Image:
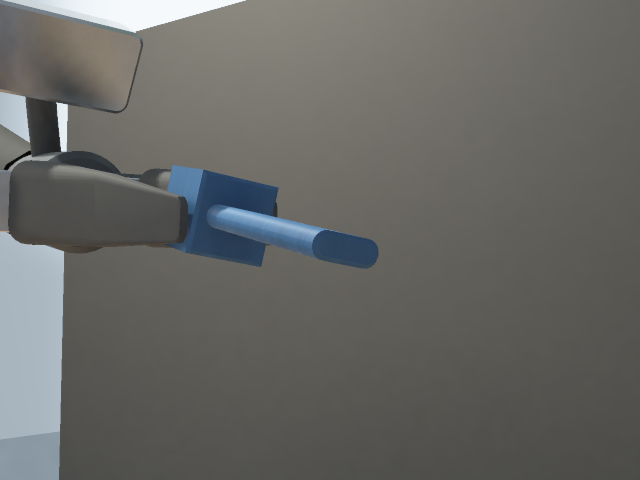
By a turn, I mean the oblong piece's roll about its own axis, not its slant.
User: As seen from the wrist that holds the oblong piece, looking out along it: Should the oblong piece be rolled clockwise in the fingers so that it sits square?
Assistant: Yes
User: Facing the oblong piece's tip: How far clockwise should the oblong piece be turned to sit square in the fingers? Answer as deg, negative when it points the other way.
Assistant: -9
